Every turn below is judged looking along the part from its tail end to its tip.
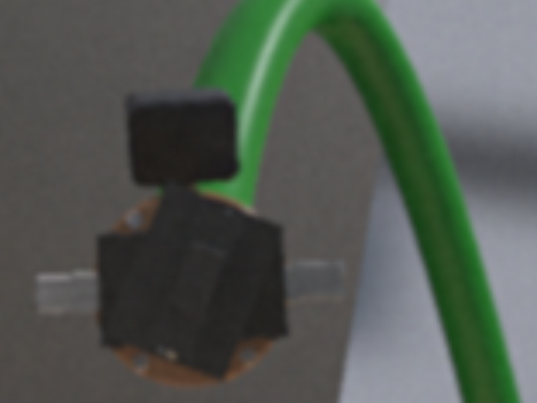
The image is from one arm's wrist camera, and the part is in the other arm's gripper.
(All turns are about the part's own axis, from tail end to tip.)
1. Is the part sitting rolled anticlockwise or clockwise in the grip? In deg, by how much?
24 deg anticlockwise
